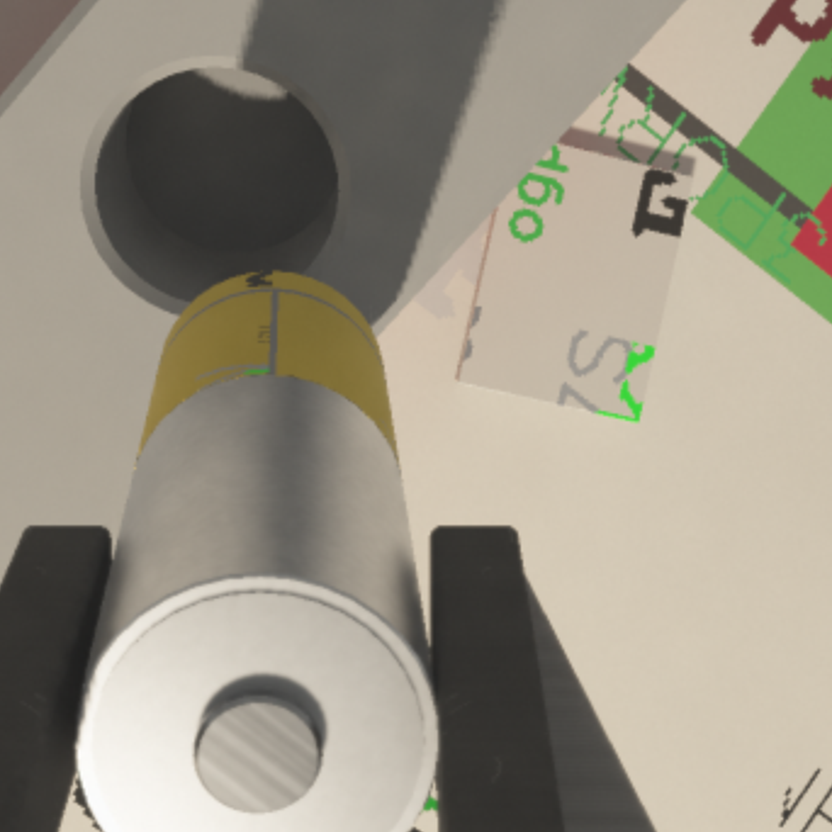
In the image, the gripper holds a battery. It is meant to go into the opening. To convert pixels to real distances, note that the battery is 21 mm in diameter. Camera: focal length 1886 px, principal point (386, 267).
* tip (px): (271, 379)
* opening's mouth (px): (215, 191)
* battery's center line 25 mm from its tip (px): (268, 472)
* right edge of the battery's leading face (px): (384, 377)
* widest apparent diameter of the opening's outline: 246 px
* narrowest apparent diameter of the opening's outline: 237 px
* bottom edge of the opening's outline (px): (218, 309)
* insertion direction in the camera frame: [0.00, -0.24, 0.97]
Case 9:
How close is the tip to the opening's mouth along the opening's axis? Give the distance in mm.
Can't tell exactly when looking along the axis: roughly 0 to 17 mm. A look from the side would settle it.
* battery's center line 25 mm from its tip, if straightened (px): (253, 473)
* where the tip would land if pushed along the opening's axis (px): (279, 341)
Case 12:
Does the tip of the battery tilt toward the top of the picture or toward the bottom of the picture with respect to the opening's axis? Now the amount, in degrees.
0°
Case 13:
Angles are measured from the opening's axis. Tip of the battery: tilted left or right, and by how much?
Left by 3°
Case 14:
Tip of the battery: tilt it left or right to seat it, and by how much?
Right by 3°
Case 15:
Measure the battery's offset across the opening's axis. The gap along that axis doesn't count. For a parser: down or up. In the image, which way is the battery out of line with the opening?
down
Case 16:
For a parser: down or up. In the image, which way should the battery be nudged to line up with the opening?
up
